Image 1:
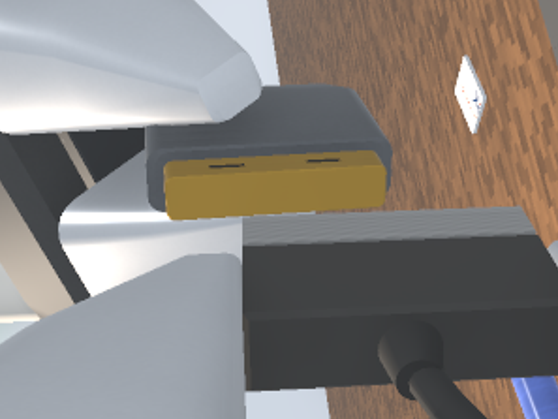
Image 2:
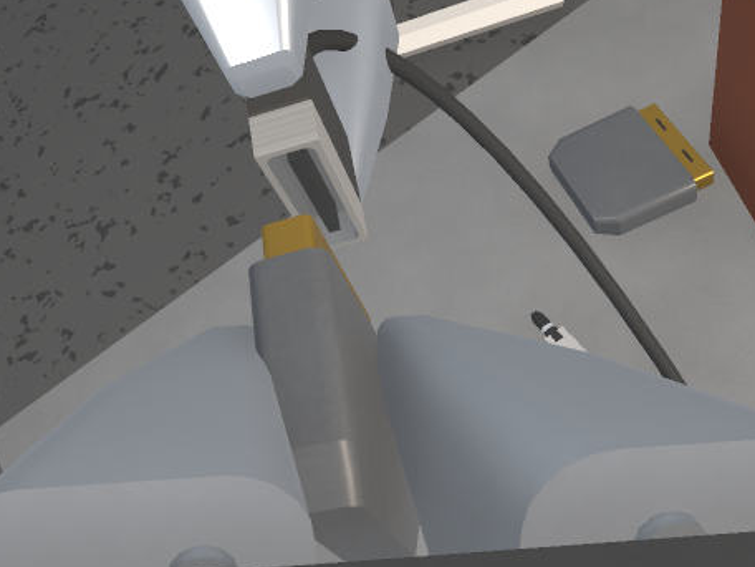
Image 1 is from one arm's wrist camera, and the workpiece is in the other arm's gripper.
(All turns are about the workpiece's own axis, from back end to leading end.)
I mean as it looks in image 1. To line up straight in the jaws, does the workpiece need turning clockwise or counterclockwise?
Counterclockwise
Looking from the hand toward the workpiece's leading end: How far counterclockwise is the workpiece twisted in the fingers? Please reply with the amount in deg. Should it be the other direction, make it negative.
22
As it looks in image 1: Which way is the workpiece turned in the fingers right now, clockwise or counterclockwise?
Clockwise
